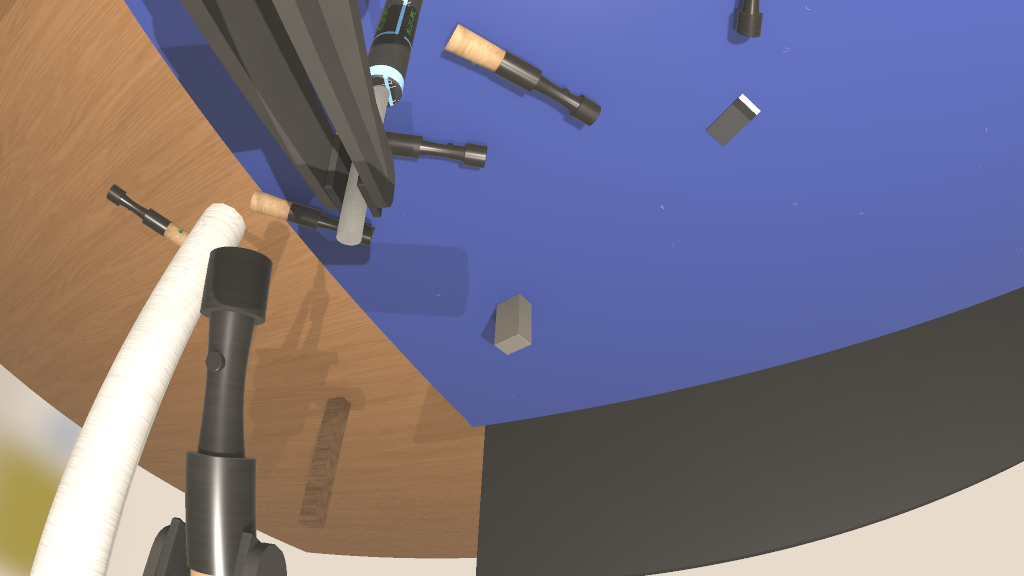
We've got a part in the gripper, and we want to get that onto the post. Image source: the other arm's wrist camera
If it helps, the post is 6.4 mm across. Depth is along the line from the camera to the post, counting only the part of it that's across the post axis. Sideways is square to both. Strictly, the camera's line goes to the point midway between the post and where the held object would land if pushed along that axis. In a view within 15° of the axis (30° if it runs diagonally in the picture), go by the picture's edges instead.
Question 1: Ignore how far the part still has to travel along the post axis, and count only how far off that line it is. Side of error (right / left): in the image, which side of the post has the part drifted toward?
Left
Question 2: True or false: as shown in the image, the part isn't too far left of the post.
False
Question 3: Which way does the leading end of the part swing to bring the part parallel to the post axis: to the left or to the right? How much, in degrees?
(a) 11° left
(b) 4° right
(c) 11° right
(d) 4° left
b
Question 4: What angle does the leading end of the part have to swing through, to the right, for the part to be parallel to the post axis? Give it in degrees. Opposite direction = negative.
4
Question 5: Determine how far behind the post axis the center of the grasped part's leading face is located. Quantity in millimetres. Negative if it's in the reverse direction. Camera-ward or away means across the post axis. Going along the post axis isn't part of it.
0
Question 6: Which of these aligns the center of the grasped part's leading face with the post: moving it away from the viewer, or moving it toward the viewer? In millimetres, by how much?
0 mm
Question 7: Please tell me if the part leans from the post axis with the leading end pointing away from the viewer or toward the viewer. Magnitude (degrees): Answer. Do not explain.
toward, 8°
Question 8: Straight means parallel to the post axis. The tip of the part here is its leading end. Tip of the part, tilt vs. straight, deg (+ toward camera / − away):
8°
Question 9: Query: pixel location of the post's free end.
x=348, y=238
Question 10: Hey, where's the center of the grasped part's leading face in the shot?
x=241, y=258
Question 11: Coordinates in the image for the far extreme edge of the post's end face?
x=346, y=244
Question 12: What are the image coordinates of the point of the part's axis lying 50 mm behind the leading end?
x=220, y=484
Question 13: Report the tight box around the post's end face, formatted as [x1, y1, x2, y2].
[336, 231, 361, 245]
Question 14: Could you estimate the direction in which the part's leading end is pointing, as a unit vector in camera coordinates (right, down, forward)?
[-0.01, -0.95, 0.31]
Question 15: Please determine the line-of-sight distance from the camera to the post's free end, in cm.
12.4 cm
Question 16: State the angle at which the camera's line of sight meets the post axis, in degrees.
59°
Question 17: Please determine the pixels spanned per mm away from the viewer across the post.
2.2
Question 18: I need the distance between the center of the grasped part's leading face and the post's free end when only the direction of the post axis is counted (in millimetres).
12 mm
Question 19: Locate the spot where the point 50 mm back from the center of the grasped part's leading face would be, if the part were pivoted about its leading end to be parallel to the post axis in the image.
x=200, y=483
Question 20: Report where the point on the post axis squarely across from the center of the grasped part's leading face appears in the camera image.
x=341, y=281
